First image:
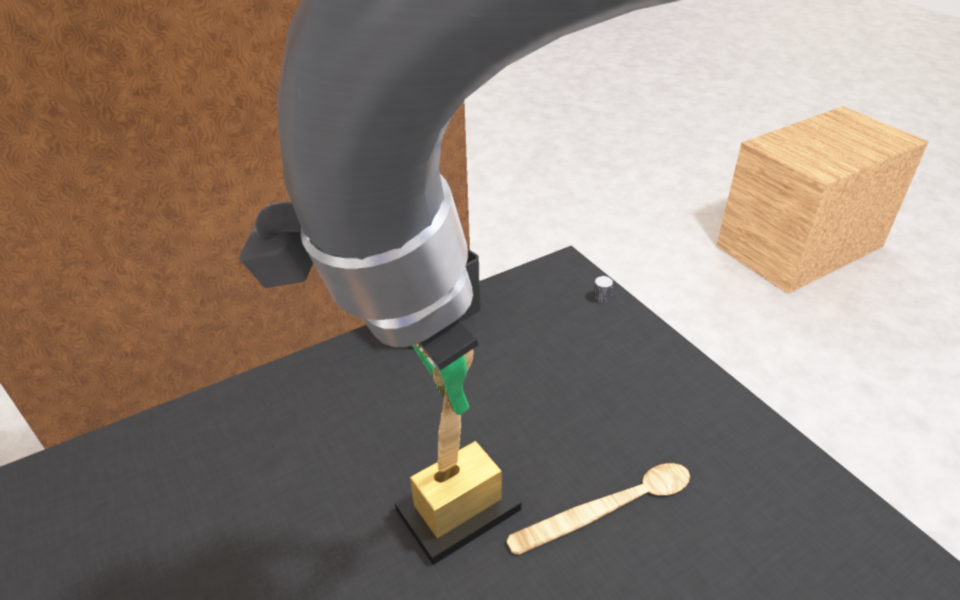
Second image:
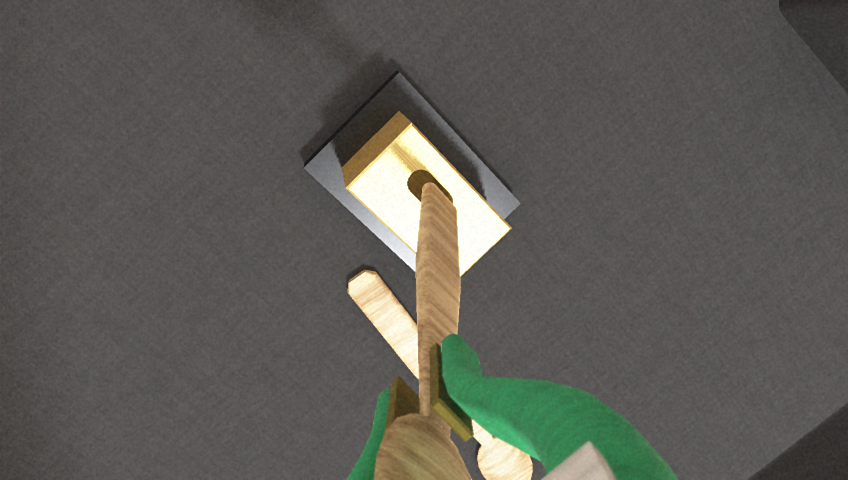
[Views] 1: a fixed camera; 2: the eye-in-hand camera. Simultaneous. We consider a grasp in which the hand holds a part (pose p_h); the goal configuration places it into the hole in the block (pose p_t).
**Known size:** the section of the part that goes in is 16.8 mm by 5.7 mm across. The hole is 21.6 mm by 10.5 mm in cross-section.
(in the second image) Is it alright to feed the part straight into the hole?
Not yet. Swing the part's rear end 12° right and 7° up in the image, pivoting on its leading end. Move the part 2.7 mm left. Then slide it straight in.
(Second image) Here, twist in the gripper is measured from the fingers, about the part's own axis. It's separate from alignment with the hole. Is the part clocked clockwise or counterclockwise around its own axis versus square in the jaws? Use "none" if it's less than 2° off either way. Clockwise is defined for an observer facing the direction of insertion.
none
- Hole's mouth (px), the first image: (446, 473)
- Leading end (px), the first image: (447, 466)
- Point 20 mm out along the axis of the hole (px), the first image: (445, 456)
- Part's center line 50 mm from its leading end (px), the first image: (449, 436)
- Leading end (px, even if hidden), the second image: (439, 196)
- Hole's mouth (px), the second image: (430, 193)
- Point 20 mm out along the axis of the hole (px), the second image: (440, 207)
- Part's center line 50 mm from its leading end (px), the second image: (438, 256)
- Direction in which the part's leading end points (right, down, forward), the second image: [0.02, -0.42, 0.91]
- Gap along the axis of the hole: 4.5 mm
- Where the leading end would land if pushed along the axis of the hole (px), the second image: (437, 193)
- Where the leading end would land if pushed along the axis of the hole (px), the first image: (448, 470)
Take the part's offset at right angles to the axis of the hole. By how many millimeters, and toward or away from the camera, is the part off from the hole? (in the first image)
2.6 mm away from the camera.
